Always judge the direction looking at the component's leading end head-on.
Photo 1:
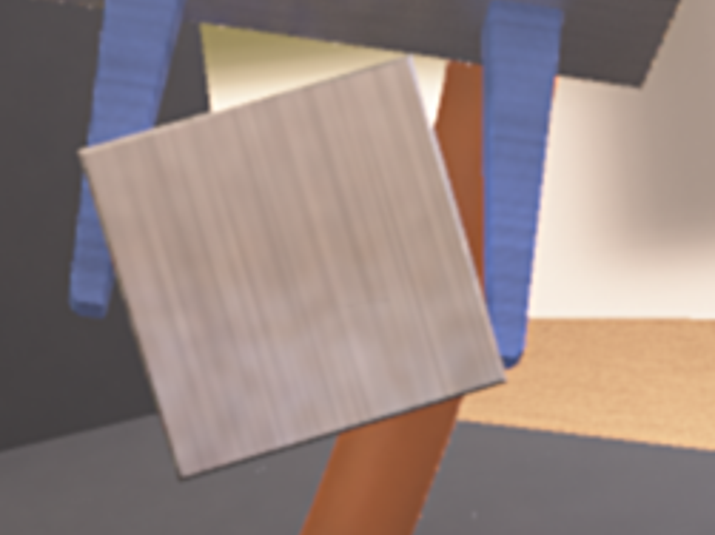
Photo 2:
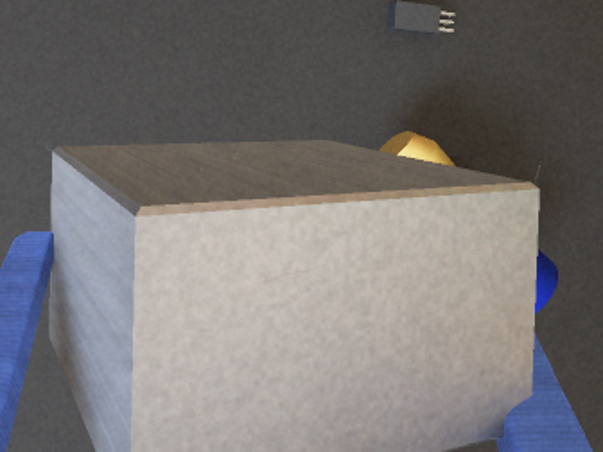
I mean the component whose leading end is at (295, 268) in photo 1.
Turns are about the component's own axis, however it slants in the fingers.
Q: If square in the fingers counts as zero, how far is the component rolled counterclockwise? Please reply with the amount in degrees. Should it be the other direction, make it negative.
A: 24
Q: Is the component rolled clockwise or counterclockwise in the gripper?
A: counterclockwise
